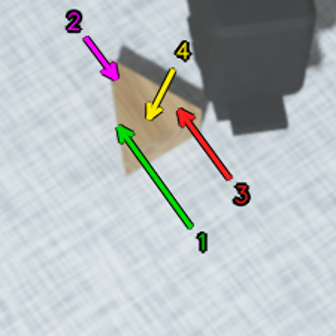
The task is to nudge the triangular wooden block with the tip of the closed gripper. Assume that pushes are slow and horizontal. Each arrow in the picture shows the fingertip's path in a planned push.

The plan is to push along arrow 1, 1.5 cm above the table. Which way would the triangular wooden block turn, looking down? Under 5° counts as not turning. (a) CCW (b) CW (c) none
b

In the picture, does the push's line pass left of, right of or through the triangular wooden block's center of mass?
Left of it

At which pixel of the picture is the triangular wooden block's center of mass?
[145, 118]
